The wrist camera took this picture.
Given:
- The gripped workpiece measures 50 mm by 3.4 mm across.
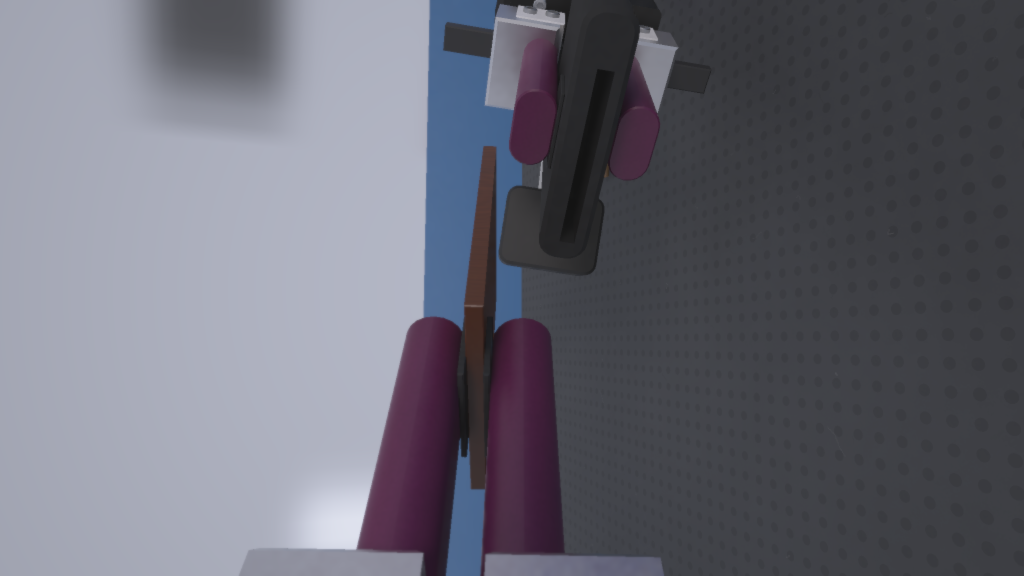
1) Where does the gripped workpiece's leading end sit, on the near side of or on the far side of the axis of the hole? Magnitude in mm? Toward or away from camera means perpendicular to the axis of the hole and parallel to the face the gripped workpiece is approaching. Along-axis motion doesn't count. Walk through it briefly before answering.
Leading end at [490, 227], hole at [584, 163]
Gap along the axis ≈ 2.7 mm
Pushed straight in, it lands at [491, 223]
Its miss has a component of 64.7 px to the far side
Scale that way ≈ 3.18 px/mm
Offset = 64.7 / 3.18 = 20.3 mm
Final answer: 20.3 mm to the far side
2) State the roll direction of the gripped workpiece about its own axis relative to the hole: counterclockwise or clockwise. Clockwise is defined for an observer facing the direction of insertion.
counterclockwise
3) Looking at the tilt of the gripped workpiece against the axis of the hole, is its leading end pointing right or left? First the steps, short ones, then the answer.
Leading end at [490, 227]
50 mm back along its center line: [481, 336]
If it were straight, that would be at [471, 338]
The difference has a component of 10.8 px right
At about 4.43 px/mm, that's 10.8 / 4.43 = 2.4 mm
Its tail end leans asin(2.4 / 50) = 3° that way, so its leading end points left
Final answer: left
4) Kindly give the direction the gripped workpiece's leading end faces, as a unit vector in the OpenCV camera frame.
[0.01, -0.57, 0.82]
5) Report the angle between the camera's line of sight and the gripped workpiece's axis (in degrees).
29
